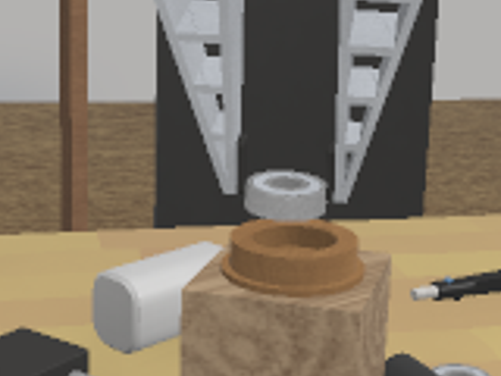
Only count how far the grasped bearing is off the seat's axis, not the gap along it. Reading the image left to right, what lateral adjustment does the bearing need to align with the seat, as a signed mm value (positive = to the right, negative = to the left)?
+2.6 mm
